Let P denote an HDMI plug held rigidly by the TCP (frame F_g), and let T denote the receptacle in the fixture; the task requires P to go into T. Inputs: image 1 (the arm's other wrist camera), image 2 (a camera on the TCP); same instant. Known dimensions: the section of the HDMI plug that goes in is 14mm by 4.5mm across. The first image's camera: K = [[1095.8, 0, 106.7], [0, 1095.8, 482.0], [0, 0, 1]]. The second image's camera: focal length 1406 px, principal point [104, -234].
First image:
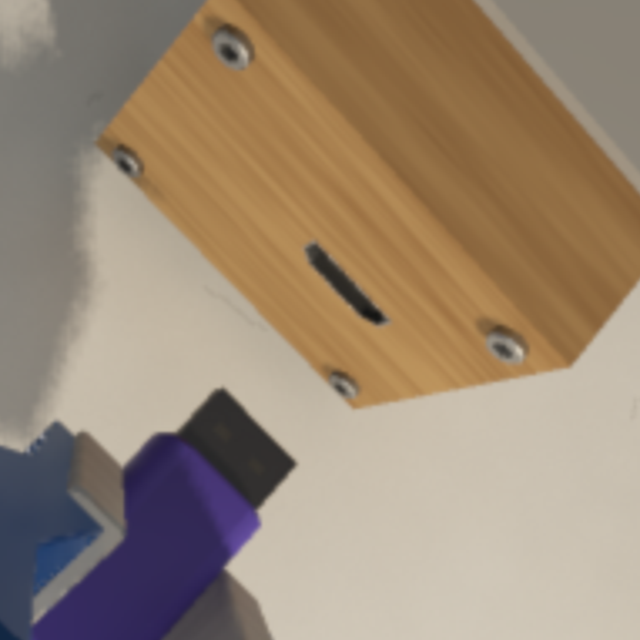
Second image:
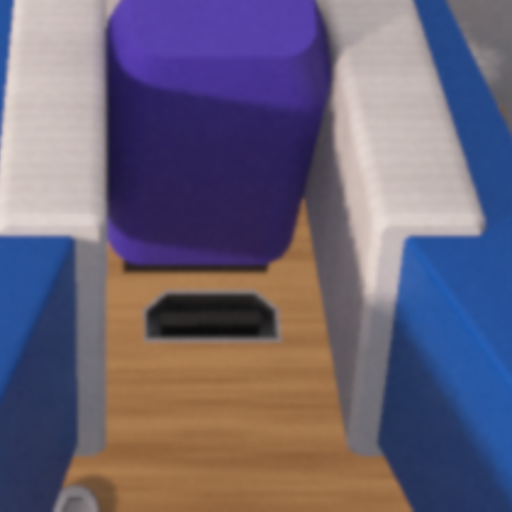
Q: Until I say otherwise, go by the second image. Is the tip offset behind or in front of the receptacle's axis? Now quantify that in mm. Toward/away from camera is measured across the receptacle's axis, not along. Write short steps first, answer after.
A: The second image: tip at [194, 251], receptacle at [211, 315]
The first image: tip at [254, 426], receptacle at [344, 285]
Let g be the gap along the axis, d the offset away from the second image's camera, and s the offset to the right in the second image
s ≈ -2.5 mm
In the second image it looks 5.6 mm out along the axis: 0.33 g + 0.94 d + 0.02 s = 5.6
In the first image it looks 20.4 mm out along the axis: 0.89 g + 0.43 d - 0.17 s = 20.4
Solving: g = 23.5 mm, d = -2.3 mm
=> in front, 2.3 mm

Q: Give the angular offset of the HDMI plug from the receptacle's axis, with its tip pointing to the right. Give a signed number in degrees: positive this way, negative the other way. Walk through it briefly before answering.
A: Tip at [194, 251]
30 mm back along its center line: [211, 104]
If it were straight, that would be at [206, 111]
The difference has a component of 4.3 px to the right
At about 12.16 px/mm, that's 4.3 / 12.16 = 0.4 mm
Its tail end leans asin(0.4 / 30) = 1° that way, so its tip points to the left
=> -1

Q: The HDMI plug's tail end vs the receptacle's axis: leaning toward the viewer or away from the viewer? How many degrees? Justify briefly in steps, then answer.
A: Tip at [194, 251]
30 mm back along its center line: [211, 104]
If it were straight, that would be at [206, 111]
The difference has a component of 7.5 px away from the viewer
At about 11.02 px/mm, that's 7.5 / 11.02 = 0.7 mm
Its tail end leans asin(0.7 / 30) = 1° that way, so its tip points toward the viewer
=> away, 1°

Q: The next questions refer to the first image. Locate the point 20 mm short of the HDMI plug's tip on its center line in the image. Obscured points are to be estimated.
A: [151, 540]

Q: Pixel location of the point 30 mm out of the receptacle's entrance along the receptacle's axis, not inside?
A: [202, 448]

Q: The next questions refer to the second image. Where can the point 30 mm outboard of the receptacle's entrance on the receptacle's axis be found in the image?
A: [224, 206]

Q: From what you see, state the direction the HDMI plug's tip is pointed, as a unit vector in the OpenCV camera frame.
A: [0.00, 0.67, 0.75]

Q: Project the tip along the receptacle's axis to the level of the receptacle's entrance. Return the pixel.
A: [187, 333]

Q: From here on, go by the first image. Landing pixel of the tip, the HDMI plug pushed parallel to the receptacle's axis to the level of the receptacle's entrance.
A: [365, 297]

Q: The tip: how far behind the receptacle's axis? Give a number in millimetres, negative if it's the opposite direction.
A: -1.2

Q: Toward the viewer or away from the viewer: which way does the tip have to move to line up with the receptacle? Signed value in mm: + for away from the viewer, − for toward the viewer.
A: 1.2
